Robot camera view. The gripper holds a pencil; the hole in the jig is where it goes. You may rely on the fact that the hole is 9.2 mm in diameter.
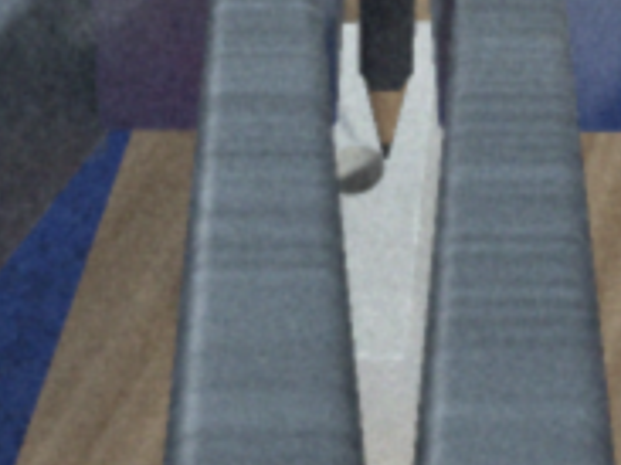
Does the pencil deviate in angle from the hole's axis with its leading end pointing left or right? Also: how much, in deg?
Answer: left, 6°
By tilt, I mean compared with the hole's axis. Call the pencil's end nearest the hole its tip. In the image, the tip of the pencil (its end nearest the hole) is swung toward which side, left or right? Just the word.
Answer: left
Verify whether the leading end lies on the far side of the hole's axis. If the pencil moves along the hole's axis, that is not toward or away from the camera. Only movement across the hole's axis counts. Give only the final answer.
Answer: no
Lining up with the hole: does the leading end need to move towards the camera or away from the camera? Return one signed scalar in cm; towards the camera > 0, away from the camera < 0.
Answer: -0.49
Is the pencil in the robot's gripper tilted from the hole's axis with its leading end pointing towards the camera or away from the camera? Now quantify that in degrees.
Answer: away, 5°
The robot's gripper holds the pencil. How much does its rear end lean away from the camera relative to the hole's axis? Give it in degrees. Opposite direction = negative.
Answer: -5
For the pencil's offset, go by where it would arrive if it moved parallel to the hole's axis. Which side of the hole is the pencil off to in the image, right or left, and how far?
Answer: Right, 4.8 mm
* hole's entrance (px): (354, 169)
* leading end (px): (385, 157)
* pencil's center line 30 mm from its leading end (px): (386, 9)
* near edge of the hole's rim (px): (358, 194)
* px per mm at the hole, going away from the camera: 5.3
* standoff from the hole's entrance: 0.65 cm
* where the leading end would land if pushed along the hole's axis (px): (391, 189)
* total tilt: 8°
